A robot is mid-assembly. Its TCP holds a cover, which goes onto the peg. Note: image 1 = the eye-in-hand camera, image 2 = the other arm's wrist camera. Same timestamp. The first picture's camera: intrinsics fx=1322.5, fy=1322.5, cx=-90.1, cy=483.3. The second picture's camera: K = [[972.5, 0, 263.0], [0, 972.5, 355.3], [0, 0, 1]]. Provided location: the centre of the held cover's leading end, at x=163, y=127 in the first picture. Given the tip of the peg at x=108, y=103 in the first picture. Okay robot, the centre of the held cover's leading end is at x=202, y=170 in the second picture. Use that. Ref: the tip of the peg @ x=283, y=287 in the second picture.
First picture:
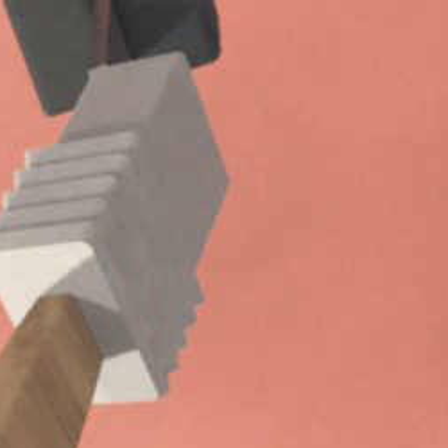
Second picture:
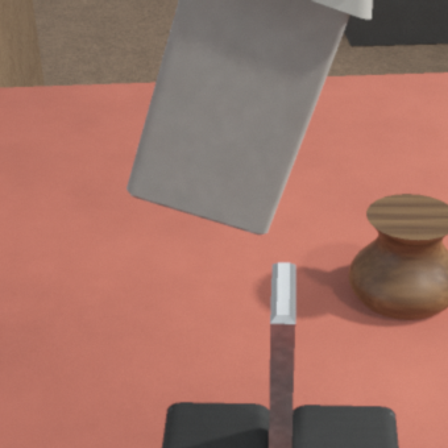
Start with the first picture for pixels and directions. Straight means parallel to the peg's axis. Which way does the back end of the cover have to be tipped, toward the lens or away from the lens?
Toward the lens
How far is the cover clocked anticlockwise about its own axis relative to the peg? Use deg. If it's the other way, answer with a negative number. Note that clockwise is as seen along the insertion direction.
1
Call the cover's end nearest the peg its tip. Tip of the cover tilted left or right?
Right
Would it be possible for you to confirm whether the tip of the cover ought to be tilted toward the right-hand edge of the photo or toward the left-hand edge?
It ought to be tilted toward the left-hand edge.
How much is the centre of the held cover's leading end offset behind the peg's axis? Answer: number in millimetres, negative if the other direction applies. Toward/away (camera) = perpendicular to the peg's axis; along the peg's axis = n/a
-2.0
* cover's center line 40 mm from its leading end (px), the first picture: x=33, y=411
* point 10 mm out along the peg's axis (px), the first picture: x=105, y=144
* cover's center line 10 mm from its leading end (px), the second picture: x=244, y=39
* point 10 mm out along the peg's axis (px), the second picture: x=285, y=175
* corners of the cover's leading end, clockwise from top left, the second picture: x=147, y=111, x=265, y=148, x=266, y=239, x=124, y=196
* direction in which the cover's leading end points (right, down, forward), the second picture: [-0.32, 0.79, 0.53]
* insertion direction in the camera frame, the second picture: [0.00, 0.78, 0.63]
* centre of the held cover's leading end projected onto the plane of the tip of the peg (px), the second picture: x=207, y=286
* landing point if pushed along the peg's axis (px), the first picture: x=162, y=84
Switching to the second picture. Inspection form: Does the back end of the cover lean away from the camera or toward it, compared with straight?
The back end leans 5° away from the camera.
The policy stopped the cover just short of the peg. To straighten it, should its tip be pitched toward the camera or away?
Its tip should be pitched away from the camera.
